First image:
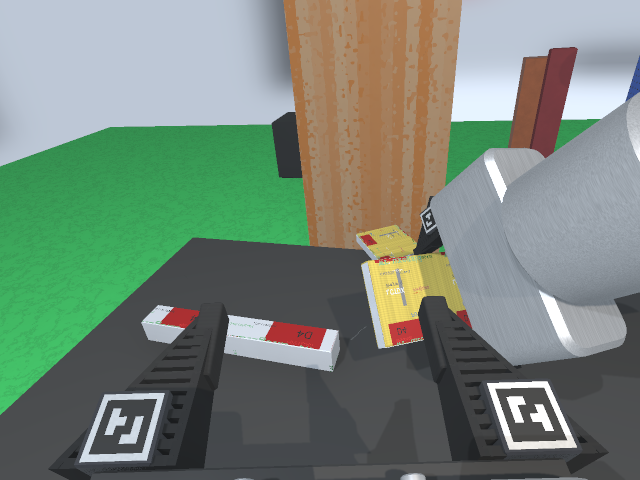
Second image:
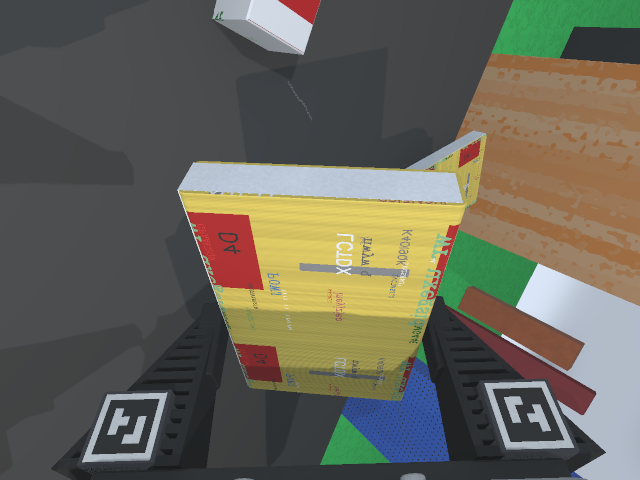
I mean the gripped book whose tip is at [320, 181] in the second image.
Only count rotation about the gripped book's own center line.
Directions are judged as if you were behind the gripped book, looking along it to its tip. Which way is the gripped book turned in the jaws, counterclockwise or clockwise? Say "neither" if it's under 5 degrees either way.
Counterclockwise
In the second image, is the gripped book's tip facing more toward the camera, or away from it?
Toward
